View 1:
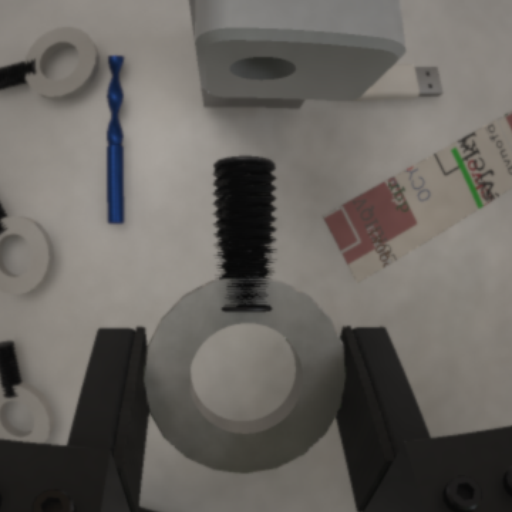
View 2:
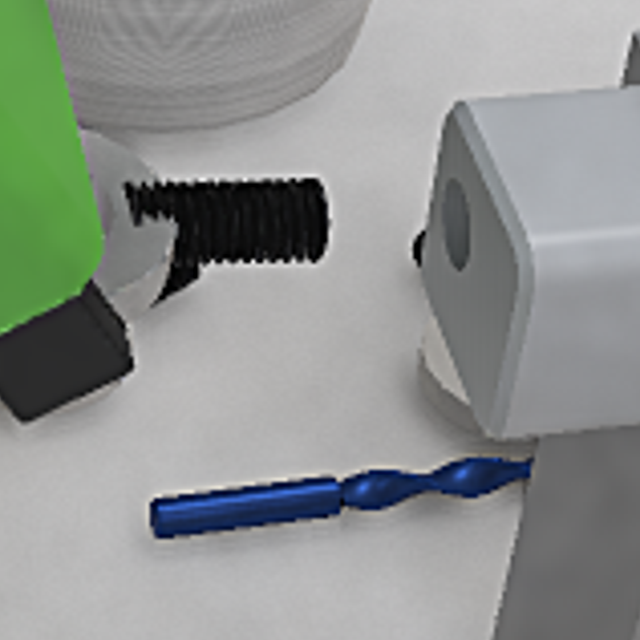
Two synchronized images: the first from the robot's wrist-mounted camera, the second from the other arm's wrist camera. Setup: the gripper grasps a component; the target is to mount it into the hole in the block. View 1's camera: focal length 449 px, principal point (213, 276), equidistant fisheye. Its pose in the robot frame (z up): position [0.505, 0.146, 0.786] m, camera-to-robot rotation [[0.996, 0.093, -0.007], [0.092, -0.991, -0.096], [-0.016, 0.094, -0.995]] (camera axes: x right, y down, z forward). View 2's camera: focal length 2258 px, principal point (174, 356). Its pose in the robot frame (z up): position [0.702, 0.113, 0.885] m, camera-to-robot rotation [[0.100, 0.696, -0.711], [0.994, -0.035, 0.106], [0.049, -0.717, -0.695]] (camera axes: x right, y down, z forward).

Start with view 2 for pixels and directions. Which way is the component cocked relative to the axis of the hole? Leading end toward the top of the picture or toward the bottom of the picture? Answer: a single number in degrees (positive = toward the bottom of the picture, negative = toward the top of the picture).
3.6
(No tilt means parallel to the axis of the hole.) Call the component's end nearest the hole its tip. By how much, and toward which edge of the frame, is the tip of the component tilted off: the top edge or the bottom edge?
3.6° toward the bottom edge
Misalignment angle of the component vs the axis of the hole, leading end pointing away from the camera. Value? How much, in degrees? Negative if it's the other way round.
3.7
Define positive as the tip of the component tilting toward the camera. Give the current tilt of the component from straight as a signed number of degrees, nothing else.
-3.7
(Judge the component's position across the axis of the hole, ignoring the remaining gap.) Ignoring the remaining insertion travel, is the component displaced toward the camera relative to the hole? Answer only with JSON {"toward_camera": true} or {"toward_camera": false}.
{"toward_camera": false}
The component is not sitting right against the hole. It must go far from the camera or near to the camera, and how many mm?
Near to the camera, by 2.4 mm.
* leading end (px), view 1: (244, 163)
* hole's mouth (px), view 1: (262, 69)
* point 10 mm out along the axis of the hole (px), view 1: (263, 127)
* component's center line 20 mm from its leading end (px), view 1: (245, 292)
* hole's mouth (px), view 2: (456, 224)
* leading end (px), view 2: (317, 220)
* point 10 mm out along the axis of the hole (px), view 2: (372, 232)
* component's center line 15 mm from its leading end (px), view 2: (190, 223)
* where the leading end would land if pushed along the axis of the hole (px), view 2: (448, 208)
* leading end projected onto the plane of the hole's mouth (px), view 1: (243, 69)
